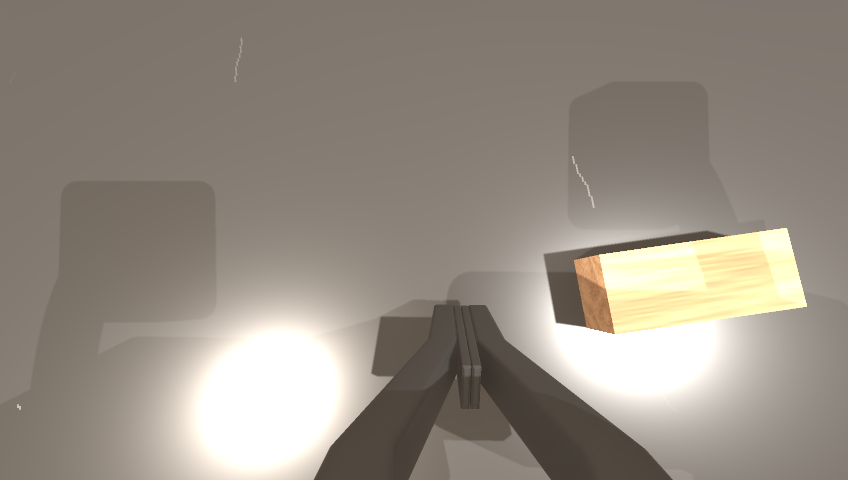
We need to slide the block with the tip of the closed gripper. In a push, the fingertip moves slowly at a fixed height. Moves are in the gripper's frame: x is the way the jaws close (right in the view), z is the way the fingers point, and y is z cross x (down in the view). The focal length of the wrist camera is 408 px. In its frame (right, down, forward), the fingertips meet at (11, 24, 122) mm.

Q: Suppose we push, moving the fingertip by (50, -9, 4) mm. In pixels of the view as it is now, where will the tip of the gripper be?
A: (627, 292)

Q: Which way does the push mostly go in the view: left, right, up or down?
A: right

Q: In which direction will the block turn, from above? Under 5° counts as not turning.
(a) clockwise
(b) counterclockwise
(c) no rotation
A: c

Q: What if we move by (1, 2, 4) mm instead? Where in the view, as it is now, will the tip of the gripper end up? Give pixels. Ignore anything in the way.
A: (463, 322)

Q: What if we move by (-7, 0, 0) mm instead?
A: (435, 321)
